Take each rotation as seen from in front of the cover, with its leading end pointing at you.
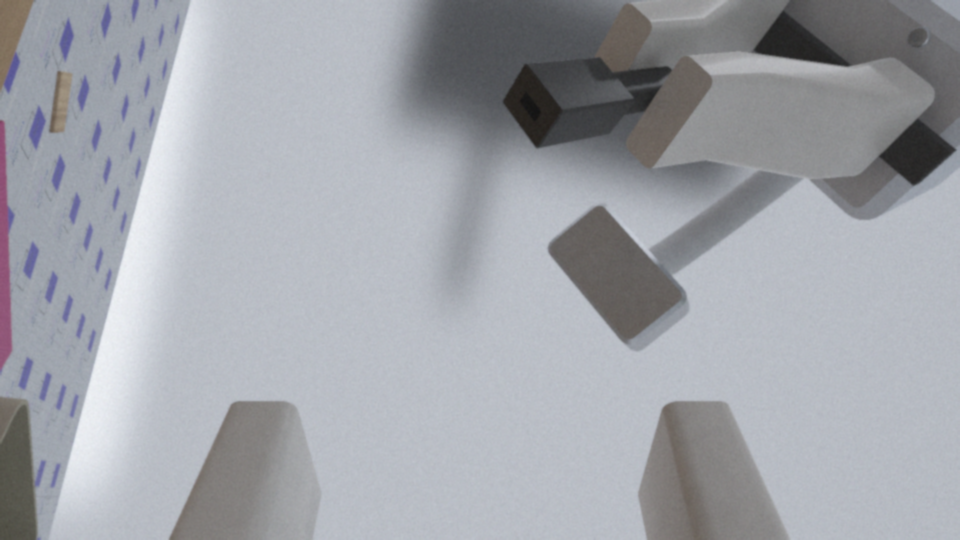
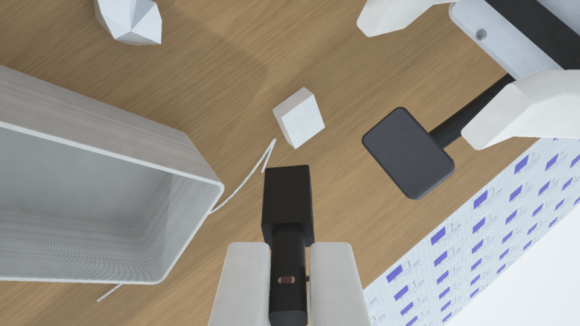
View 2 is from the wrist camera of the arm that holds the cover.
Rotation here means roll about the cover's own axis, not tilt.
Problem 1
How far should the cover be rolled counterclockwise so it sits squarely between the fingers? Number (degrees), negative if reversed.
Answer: 6
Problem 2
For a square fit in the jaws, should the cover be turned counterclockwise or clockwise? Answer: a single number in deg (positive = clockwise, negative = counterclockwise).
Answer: -6
